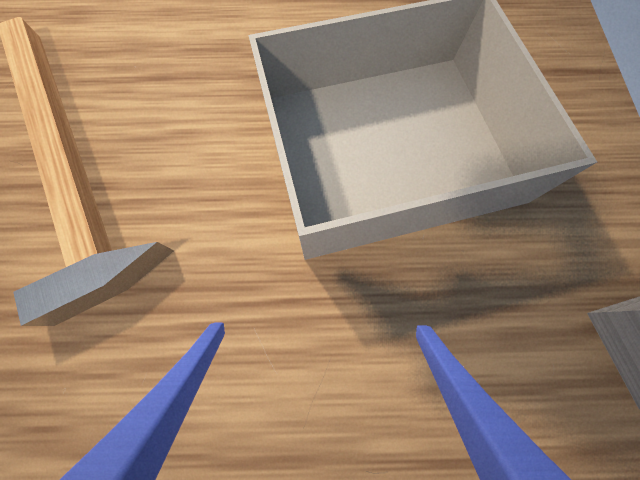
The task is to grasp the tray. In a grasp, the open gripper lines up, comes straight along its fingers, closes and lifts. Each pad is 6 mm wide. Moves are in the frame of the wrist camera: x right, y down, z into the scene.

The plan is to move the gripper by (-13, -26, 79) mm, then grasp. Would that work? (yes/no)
no

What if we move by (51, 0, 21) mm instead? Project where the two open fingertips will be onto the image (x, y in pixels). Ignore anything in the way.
(352, 314) and (513, 316)

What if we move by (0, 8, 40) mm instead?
(250, 320) and (390, 322)

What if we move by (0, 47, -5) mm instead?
(219, 462) and (421, 466)

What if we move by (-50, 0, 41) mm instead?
(154, 304) and (293, 306)

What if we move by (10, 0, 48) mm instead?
(271, 301) and (404, 303)

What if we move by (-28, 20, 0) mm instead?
(151, 380) and (343, 383)

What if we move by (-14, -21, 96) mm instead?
(250, 258) and (351, 259)

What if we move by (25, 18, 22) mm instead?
(294, 353) and (454, 356)
